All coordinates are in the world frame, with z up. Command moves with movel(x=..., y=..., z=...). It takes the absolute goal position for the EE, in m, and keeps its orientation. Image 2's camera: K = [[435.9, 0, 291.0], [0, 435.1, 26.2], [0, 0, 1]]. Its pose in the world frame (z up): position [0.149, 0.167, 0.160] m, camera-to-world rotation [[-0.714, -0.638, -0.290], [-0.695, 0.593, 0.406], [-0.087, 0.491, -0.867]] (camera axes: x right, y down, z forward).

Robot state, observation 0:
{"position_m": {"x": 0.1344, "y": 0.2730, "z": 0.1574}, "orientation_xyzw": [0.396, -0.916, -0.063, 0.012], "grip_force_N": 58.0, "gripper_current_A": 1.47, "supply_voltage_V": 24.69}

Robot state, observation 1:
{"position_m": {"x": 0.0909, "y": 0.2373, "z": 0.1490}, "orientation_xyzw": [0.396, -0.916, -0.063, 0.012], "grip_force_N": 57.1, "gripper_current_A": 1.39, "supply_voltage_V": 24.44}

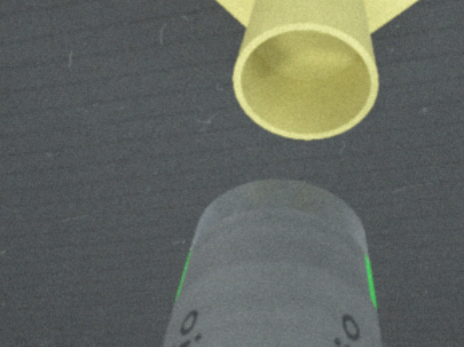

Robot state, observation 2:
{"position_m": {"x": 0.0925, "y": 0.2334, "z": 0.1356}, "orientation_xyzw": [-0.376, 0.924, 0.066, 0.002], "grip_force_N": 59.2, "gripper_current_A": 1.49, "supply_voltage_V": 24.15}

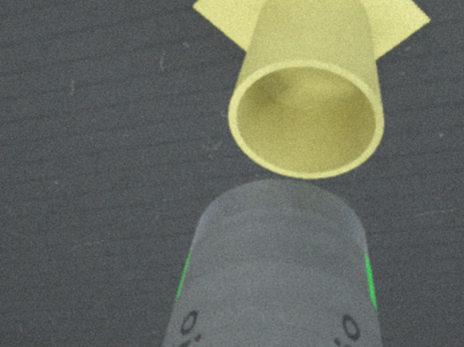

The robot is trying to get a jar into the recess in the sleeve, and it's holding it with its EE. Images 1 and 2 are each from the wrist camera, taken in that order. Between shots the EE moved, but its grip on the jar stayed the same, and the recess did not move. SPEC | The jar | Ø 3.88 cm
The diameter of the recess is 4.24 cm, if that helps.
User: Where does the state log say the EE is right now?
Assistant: {"x": 0.0925, "y": 0.2334, "z": 0.1356}

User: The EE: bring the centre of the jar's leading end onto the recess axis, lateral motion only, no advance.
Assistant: movel(x=0.0913, y=0.2299, z=0.1356)
